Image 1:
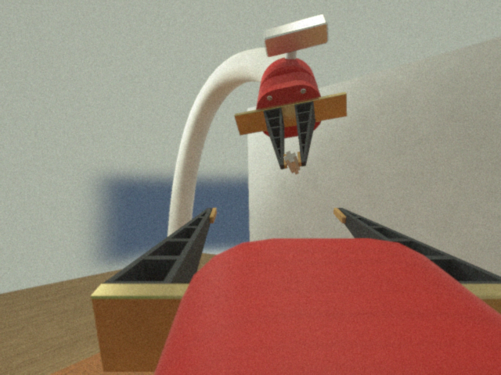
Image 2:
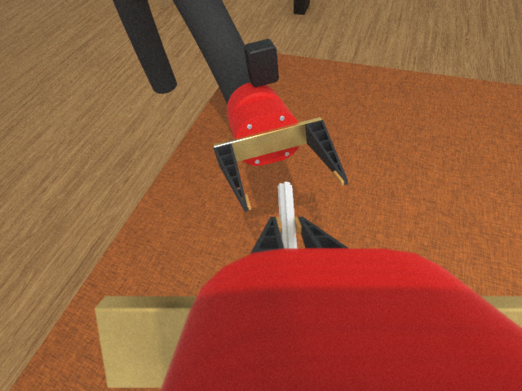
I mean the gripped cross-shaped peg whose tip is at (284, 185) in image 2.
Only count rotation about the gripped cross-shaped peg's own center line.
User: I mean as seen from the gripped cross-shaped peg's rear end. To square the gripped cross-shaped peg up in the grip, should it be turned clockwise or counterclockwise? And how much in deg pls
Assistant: 17 degrees counterclockwise
